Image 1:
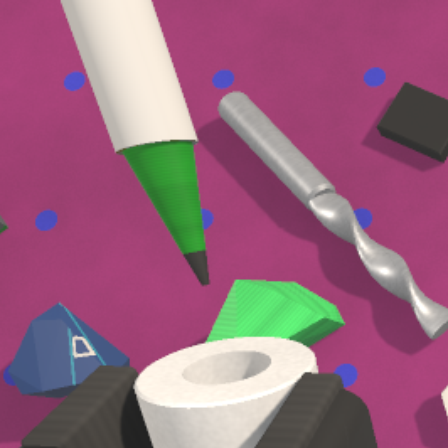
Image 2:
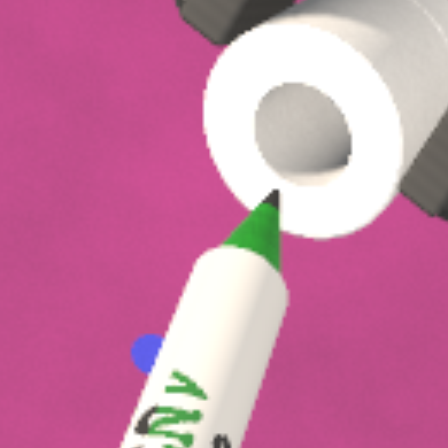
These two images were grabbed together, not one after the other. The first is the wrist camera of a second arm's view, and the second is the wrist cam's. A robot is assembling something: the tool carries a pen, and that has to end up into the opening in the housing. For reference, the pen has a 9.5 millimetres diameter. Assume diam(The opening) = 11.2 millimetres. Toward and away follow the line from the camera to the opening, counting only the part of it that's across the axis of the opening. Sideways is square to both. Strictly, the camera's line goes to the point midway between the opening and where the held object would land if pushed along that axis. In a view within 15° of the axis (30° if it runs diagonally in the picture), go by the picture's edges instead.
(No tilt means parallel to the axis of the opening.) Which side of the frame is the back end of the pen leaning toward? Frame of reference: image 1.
Left
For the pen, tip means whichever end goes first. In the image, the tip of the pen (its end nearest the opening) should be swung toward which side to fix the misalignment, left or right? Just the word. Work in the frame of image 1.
left
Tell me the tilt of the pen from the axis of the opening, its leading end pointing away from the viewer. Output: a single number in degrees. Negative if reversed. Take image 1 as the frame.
-16
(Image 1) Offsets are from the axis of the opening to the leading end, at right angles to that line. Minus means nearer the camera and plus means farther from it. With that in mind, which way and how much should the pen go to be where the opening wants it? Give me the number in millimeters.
-3.4 mm
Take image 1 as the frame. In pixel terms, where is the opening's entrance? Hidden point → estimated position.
(227,366)
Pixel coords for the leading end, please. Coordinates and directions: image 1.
(205,285)
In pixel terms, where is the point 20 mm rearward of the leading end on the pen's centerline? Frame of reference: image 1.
(151,128)
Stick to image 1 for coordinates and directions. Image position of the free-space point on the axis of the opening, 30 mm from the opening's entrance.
(167,134)
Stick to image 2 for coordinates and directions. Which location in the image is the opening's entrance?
(302,136)
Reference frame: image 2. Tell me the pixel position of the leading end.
(275,193)
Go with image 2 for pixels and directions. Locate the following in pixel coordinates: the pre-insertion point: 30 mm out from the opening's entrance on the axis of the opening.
(212,210)
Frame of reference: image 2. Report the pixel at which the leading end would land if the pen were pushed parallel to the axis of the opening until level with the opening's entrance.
(304,167)
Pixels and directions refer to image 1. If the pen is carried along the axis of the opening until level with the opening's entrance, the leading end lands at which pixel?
(224,358)
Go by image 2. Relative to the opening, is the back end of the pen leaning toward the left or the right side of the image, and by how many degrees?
Toward the right side, 3 degrees
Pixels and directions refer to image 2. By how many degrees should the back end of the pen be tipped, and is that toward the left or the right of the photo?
3°, toward the left.
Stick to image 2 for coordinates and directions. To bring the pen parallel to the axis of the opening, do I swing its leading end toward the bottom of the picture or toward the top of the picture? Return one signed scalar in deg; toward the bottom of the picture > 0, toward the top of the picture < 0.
16
